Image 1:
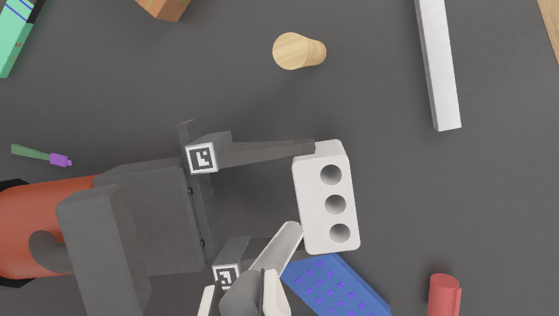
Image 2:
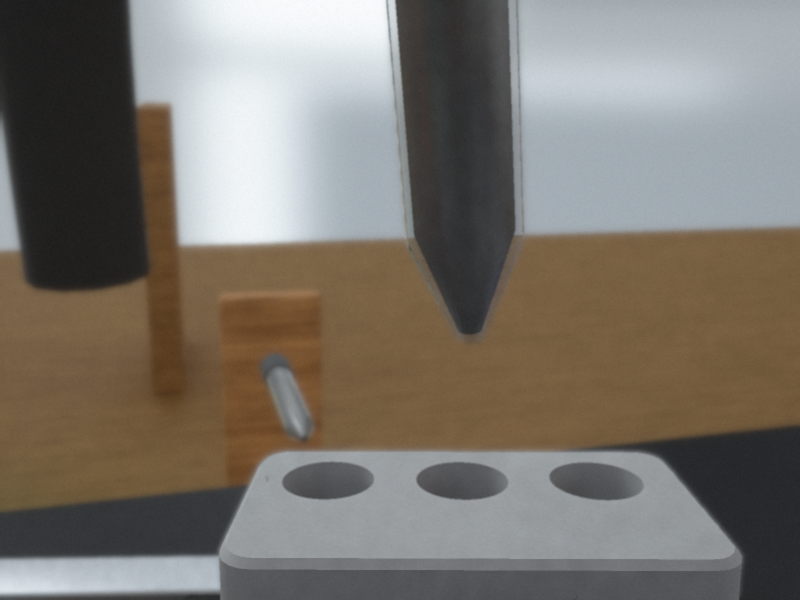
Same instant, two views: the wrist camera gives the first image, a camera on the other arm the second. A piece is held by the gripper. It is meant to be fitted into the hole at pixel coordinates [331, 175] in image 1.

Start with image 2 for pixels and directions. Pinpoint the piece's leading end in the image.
[470, 337]

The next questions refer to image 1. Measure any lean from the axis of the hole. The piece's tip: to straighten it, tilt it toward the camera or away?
Toward, by 4°.

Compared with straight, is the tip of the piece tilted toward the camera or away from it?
The tip is tilted 4° away from the camera.

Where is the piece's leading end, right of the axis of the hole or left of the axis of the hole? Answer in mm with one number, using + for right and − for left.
-18.6

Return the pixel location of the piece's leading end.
[296, 224]

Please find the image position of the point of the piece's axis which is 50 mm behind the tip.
[266, 270]

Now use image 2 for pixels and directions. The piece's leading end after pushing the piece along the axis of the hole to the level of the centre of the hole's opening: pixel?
[466, 562]

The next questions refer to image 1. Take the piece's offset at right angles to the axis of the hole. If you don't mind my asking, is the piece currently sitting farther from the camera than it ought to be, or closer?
farther

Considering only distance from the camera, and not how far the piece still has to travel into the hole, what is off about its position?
It is too far from the camera

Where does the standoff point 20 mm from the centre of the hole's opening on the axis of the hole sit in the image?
[333, 186]

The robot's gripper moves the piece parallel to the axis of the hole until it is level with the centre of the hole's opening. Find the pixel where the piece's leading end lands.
[298, 207]

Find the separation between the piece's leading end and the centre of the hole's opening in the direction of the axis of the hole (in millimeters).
23.7 mm

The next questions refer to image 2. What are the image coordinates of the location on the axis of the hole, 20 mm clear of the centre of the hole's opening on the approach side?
[325, 327]

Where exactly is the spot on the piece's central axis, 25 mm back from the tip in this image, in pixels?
[455, 70]

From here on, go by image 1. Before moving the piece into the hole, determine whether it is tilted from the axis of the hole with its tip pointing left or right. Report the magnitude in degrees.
Right, 11 deg

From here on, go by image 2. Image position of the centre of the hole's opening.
[328, 479]

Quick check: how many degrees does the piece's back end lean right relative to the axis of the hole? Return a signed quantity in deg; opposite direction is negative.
-5

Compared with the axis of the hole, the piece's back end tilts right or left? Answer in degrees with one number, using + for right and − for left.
-5

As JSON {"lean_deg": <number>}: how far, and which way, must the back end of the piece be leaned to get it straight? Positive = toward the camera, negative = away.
{"lean_deg": -11}

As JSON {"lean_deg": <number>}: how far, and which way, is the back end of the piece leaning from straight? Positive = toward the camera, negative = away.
{"lean_deg": 11}
